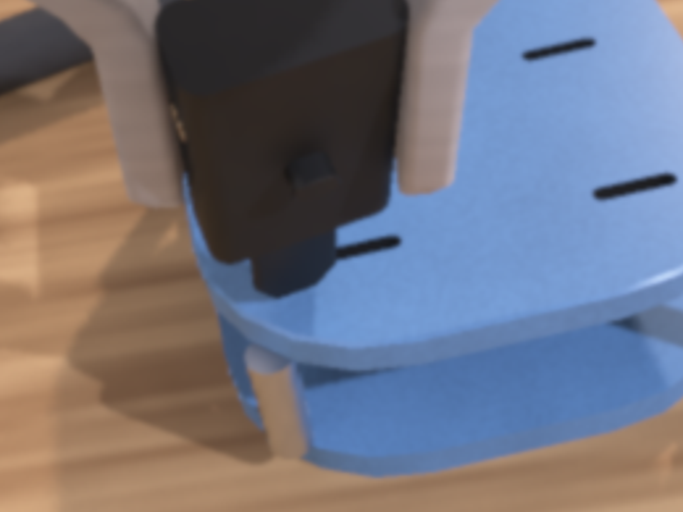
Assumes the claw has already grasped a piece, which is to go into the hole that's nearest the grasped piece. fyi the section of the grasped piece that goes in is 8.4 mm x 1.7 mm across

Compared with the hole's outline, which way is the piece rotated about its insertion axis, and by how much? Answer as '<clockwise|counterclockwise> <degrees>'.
counterclockwise 9.6

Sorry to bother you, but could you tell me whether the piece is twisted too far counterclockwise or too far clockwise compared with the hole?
Counterclockwise

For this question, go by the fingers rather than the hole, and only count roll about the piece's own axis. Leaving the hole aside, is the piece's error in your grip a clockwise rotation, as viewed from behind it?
No

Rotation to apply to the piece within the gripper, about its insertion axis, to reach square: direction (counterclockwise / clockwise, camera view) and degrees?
clockwise, 18.3°

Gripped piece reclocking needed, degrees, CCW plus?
-18.3°

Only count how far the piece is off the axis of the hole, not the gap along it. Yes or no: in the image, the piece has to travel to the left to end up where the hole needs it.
No

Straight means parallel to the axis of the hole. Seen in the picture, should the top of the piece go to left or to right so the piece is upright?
left

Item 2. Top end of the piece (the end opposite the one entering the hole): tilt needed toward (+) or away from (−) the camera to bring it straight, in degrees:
-19.7°

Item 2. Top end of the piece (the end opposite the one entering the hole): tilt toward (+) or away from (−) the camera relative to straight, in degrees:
19.7°

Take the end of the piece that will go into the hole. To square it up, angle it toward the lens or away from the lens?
Toward the lens

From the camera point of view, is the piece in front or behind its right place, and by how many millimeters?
In front, 4.3 mm

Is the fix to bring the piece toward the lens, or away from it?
Away from the lens, 4.3 mm.

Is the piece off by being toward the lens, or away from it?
Toward the lens, 4.3 mm.
